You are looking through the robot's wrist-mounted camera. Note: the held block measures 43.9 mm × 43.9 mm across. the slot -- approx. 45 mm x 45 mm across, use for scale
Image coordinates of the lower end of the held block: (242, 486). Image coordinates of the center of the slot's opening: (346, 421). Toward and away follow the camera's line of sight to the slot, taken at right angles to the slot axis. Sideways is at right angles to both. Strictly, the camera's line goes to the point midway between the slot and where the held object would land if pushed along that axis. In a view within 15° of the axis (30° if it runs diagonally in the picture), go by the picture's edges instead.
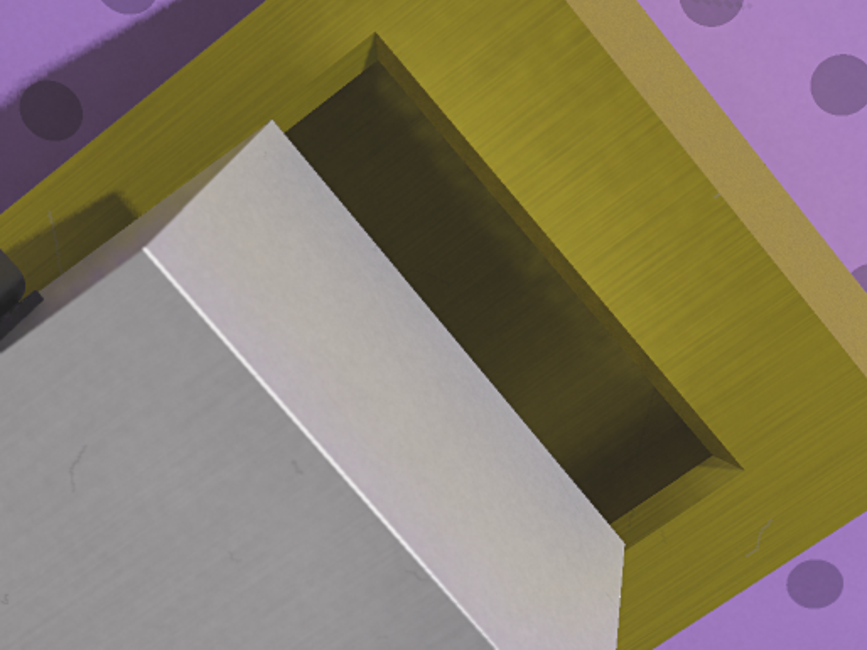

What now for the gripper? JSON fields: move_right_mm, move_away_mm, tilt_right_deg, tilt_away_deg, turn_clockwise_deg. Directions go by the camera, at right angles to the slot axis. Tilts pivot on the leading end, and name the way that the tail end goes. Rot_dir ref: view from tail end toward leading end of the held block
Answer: {"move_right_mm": 5.2, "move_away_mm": -3.8, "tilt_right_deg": 0, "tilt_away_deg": 0, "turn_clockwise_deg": -2}

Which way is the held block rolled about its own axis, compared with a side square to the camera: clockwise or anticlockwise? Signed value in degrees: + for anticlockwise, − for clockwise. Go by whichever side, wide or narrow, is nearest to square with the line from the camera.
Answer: -23

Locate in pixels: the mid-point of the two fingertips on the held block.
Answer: (188, 572)

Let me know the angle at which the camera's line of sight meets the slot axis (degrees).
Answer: 31

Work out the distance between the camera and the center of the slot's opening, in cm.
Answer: 13.1 cm

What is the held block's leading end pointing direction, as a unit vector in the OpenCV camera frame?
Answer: [0.01, -0.29, 0.96]

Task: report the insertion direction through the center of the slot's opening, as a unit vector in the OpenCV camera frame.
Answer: [0.01, -0.30, 0.95]

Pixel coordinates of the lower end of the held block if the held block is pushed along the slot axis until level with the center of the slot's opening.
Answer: (273, 430)

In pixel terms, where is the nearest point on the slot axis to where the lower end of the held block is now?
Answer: (320, 477)

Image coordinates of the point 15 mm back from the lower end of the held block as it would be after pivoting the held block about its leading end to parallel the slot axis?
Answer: (179, 598)
